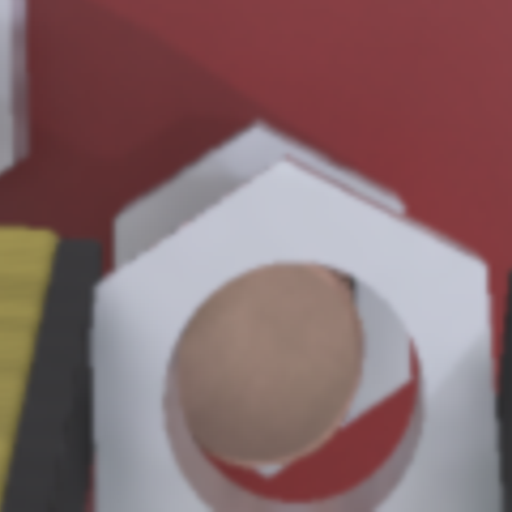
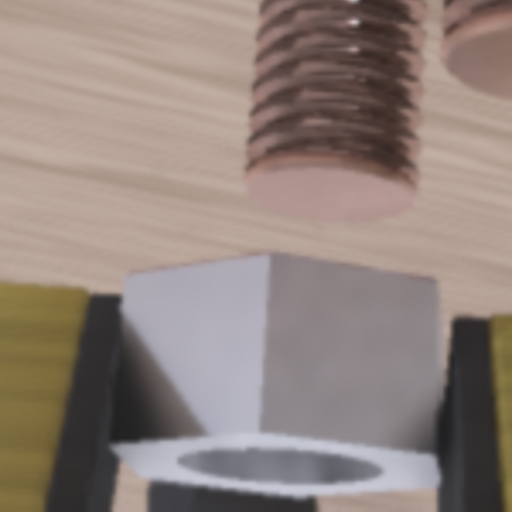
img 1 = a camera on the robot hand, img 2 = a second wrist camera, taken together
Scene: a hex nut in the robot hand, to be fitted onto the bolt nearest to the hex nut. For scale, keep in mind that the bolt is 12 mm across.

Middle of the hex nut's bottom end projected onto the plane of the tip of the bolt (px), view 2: (298, 194)

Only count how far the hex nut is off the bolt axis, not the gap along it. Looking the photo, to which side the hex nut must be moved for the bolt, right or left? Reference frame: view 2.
Right

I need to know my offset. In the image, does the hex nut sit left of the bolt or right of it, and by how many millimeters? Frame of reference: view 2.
Left of it, 2 mm
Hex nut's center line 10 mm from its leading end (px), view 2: (280, 463)

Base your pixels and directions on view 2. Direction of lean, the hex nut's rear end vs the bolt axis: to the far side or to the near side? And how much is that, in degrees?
Far side, 2°
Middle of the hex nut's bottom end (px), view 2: (289, 296)
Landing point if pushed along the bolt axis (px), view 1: (297, 356)
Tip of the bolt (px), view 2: (330, 196)
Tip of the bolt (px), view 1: (258, 356)

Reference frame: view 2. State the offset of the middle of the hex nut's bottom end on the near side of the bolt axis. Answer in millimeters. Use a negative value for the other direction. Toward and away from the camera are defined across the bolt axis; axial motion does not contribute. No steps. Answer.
0

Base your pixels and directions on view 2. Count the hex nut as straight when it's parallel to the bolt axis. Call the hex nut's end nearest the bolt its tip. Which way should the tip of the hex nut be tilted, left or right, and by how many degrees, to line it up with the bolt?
Right, 2 degrees

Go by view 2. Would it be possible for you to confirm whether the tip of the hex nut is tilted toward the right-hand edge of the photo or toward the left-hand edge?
It is tilted toward the left-hand edge.
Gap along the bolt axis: 7 mm
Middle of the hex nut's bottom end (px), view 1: (298, 373)
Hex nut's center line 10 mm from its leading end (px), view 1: (294, 398)
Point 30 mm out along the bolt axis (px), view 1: (252, 456)

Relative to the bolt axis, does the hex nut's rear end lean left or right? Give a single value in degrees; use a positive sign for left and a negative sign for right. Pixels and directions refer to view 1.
2

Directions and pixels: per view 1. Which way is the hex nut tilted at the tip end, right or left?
Right
